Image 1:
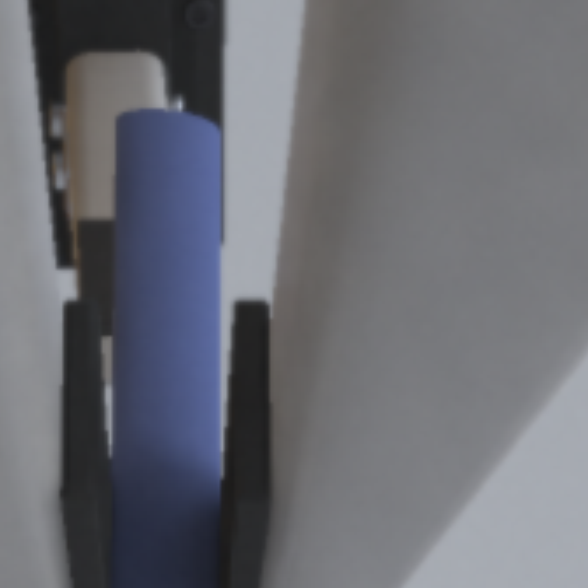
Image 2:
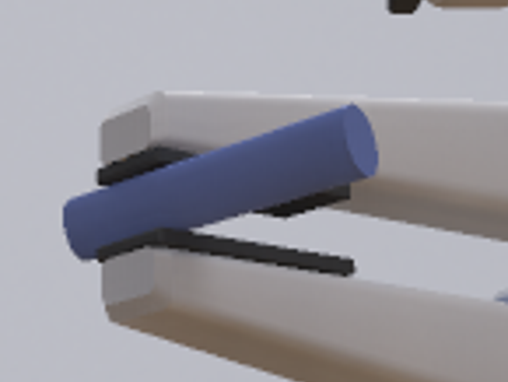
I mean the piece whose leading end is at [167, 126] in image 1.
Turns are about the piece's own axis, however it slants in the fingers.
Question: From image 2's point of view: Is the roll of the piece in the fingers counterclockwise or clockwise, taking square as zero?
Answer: counterclockwise
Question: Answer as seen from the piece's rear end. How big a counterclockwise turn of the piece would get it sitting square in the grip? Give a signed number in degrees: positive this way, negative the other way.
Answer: 17.4
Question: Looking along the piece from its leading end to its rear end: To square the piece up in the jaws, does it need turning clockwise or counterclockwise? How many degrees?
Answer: clockwise, 17.4 deg
